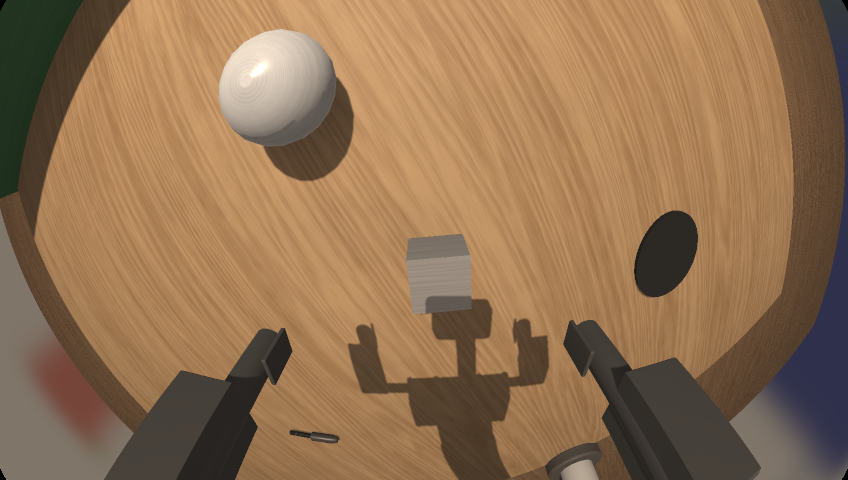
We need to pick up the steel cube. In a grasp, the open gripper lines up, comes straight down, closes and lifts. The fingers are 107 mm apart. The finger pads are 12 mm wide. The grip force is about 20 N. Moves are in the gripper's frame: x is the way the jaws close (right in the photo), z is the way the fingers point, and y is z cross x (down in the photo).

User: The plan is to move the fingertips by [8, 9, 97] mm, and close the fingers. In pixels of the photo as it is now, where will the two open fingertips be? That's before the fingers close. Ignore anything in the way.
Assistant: [357, 259] and [515, 254]

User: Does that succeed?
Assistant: Yes.

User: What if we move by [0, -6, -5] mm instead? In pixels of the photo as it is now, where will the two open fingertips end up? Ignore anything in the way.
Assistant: [280, 335] and [574, 327]

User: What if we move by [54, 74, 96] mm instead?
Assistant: [428, 336] and [560, 326]

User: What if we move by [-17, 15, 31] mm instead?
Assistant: [288, 323] and [503, 321]

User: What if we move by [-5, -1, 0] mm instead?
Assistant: [276, 336] and [553, 332]
